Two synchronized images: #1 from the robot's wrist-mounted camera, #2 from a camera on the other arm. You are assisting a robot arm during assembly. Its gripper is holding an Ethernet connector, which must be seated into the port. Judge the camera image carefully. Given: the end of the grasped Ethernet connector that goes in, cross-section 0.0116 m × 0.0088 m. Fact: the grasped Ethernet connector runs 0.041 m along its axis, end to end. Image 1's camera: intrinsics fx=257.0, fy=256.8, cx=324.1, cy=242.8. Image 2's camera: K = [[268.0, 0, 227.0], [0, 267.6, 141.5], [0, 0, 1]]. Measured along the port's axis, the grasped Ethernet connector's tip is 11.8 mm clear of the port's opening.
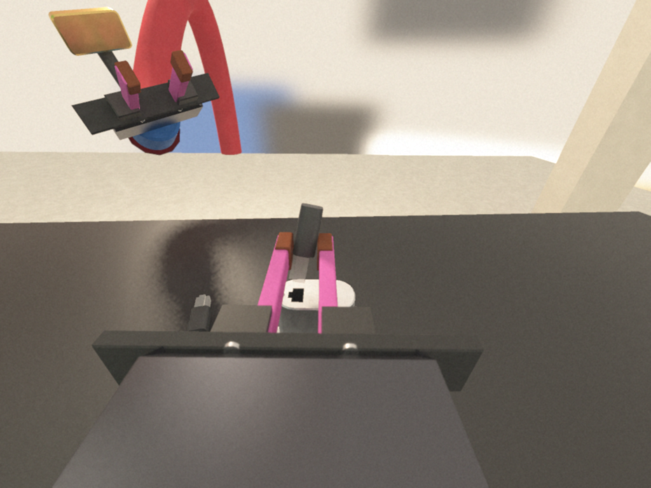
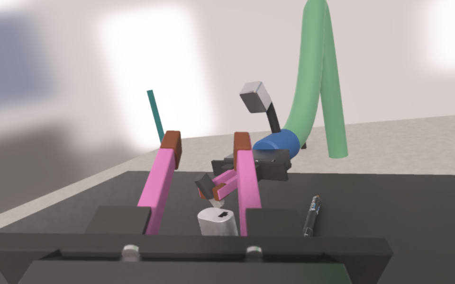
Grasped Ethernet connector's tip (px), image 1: (299, 278)
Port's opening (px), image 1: (297, 294)
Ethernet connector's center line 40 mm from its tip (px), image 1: (311, 208)
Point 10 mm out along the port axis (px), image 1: (297, 281)
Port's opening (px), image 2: (223, 214)
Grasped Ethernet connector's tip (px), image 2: (219, 205)
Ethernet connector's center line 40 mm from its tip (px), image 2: (200, 177)
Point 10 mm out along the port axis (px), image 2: (221, 206)
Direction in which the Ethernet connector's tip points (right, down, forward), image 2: [0.50, 0.81, 0.31]
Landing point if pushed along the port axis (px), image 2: (222, 214)
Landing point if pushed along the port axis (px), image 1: (299, 294)
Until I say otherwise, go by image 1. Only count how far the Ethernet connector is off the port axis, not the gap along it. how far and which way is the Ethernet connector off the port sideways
1.0 mm right
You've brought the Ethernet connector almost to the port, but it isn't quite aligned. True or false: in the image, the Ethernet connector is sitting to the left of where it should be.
False
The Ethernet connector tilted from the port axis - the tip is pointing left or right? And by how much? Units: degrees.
Left, 11°
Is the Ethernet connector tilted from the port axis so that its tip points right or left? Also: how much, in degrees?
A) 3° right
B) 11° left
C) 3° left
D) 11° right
B
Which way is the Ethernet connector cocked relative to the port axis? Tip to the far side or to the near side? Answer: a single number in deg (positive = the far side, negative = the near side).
-17
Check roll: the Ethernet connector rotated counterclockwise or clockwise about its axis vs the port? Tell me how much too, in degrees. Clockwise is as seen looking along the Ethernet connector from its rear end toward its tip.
0°
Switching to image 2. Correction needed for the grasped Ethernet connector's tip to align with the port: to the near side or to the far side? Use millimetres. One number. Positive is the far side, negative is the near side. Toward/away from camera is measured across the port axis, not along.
-0.3
